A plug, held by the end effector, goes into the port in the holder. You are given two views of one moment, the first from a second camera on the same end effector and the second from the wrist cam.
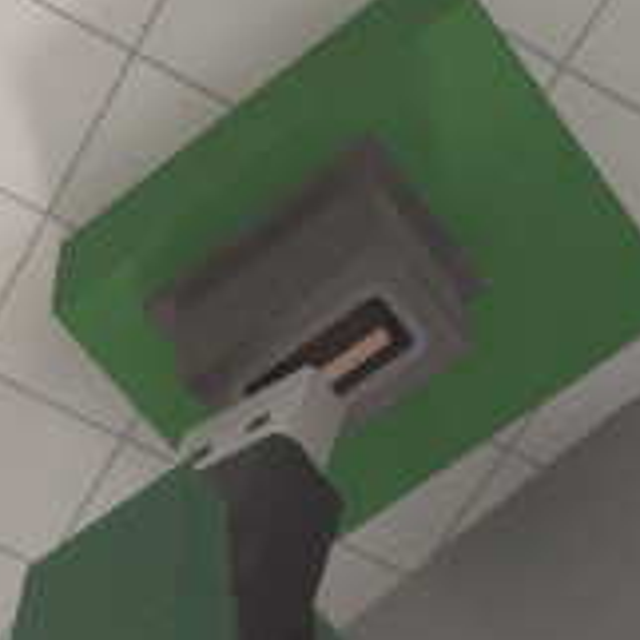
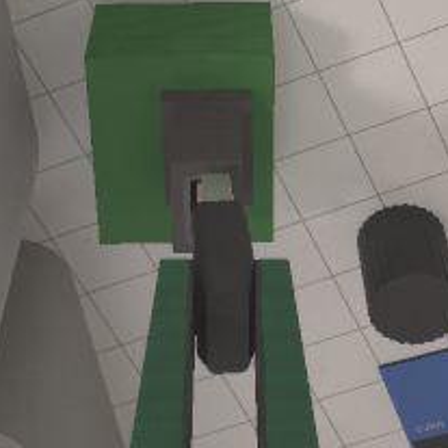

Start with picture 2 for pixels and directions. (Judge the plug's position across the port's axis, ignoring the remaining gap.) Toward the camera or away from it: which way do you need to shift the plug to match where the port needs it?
Away
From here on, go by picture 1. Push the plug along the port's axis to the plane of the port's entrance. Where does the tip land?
(261, 389)
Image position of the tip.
(265, 419)
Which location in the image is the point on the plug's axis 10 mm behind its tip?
(234, 495)
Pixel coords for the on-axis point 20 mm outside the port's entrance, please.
(352, 489)
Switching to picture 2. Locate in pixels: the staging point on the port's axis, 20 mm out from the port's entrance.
(204, 312)
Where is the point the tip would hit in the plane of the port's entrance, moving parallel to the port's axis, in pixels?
(215, 185)
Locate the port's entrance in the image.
(206, 209)
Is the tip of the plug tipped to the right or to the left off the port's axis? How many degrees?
left, 3 degrees
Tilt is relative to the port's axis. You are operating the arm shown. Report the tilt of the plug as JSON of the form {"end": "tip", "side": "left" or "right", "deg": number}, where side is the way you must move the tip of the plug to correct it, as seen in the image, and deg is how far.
{"end": "tip", "side": "right", "deg": 3}
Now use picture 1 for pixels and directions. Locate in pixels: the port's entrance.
(328, 366)
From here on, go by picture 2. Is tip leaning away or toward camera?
away
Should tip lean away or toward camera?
toward
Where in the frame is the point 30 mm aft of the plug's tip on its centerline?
(227, 327)
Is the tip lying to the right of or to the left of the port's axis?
right
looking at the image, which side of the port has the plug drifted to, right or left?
right
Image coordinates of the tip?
(215, 209)
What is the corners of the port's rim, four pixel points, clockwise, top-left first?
(189, 179), (221, 179), (223, 239), (192, 239)
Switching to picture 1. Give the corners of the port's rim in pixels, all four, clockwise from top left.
(240, 389), (376, 292), (416, 342), (281, 437)
